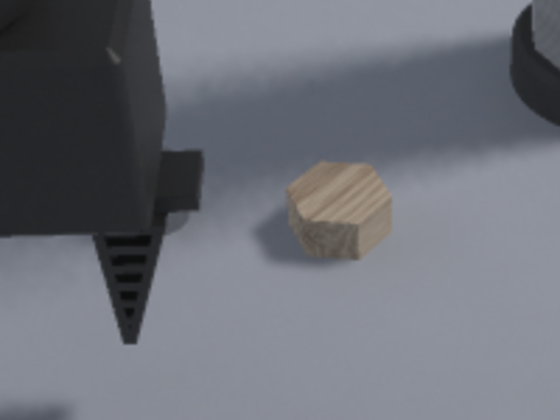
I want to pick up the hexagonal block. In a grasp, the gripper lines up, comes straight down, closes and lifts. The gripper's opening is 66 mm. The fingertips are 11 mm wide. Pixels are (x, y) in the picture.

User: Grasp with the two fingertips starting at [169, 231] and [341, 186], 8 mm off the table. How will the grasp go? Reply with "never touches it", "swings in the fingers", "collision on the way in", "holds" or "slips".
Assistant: collision on the way in
